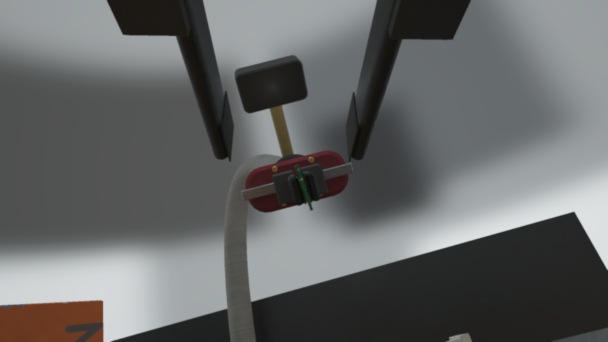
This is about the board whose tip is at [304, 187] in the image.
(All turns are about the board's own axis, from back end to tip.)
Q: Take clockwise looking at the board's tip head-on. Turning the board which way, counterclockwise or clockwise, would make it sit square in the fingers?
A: Clockwise
